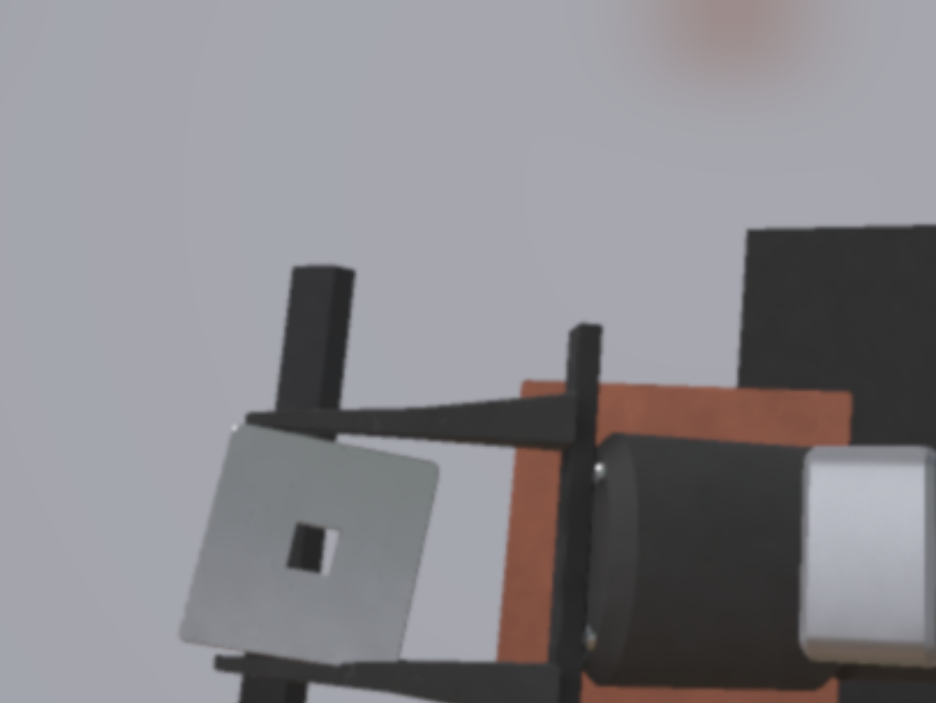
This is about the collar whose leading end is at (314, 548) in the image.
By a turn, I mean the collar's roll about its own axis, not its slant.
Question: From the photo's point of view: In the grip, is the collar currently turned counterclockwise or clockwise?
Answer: clockwise
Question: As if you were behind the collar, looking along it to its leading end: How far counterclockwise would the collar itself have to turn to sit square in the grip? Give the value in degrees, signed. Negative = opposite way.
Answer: -7
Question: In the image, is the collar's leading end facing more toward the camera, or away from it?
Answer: toward
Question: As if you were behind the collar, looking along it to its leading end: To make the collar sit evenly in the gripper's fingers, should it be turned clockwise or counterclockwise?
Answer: clockwise
